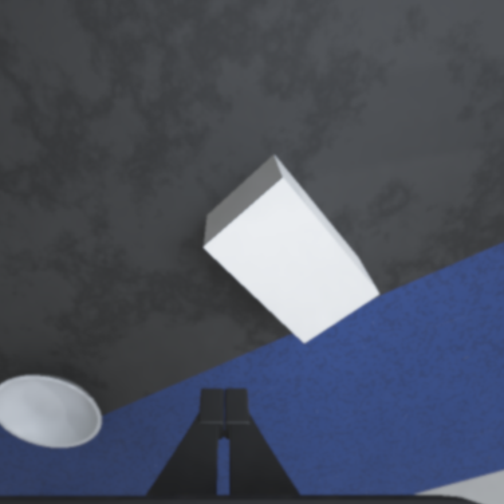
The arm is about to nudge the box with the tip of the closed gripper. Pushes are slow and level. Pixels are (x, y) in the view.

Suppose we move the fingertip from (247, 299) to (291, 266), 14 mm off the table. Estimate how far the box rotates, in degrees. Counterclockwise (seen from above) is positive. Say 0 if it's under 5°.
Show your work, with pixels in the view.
In the view, it goes mostly right.
The center of mass is at (289, 253). Projected to the push's height, it's at (288, 246).
The push's line passes below the center of mass.
Pushing right, below the center of mass, turns it counterclockwise.
Answer: 30
